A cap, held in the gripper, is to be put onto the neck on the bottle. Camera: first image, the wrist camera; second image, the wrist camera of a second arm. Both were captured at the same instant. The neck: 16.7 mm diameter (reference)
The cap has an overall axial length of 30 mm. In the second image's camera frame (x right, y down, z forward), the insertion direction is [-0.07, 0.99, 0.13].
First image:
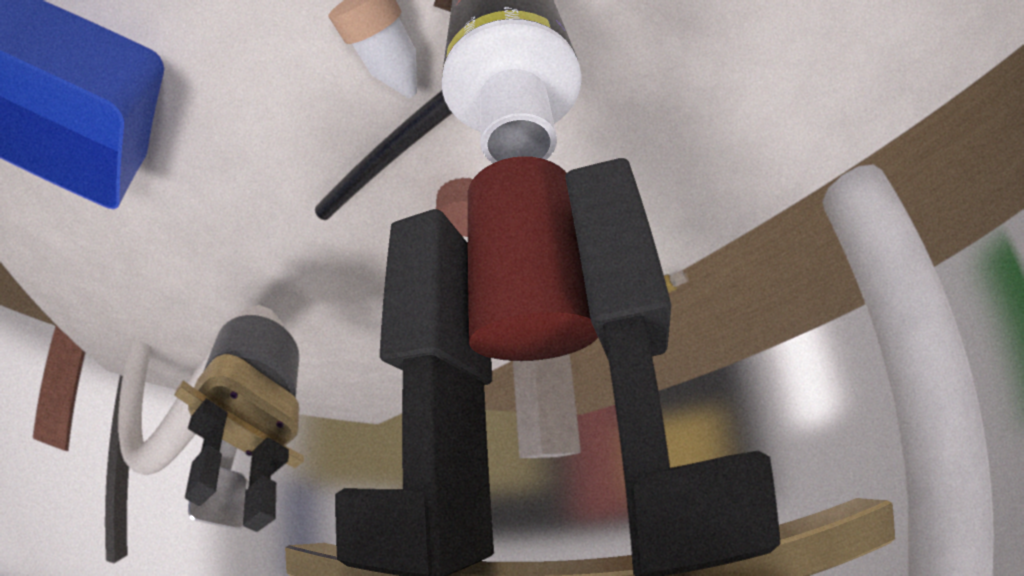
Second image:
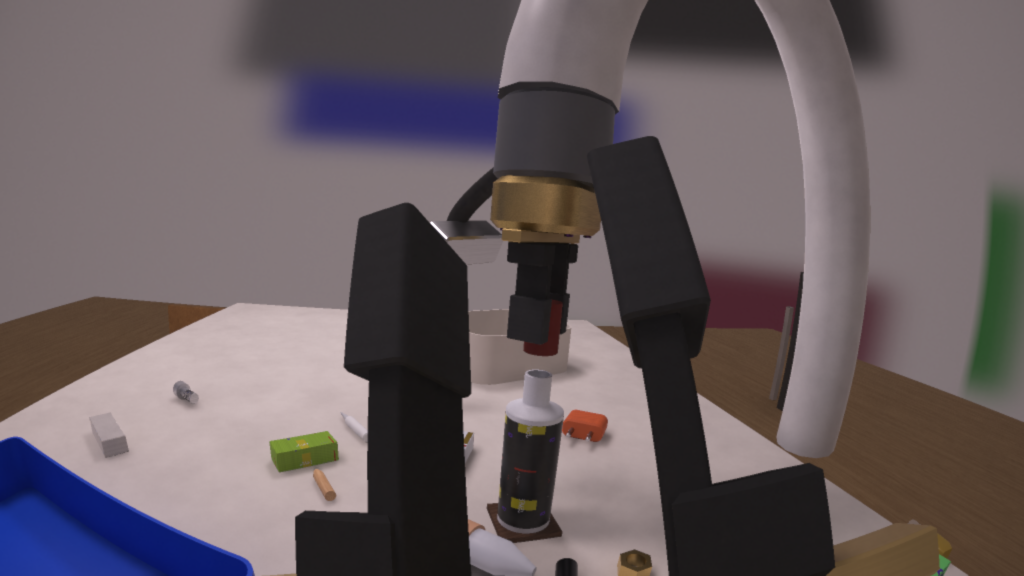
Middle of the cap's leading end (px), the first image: (520, 193)
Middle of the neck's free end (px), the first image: (519, 144)
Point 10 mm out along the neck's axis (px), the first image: (522, 177)
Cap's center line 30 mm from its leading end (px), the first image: (535, 338)
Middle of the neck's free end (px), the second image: (538, 373)
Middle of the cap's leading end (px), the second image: (540, 351)
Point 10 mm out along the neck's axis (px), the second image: (540, 357)
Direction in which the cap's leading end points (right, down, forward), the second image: [-0.07, 0.99, 0.12]
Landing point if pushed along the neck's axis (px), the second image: (538, 374)
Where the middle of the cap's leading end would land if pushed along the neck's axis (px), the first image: (515, 145)
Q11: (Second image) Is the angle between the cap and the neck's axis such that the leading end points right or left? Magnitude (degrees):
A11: 0 degrees
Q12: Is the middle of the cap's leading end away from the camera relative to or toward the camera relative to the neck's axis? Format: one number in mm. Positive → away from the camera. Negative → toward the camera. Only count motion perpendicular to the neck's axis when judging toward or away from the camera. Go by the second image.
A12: -0.9
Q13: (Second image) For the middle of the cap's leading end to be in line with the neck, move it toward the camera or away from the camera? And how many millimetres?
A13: Away, 0.9 mm
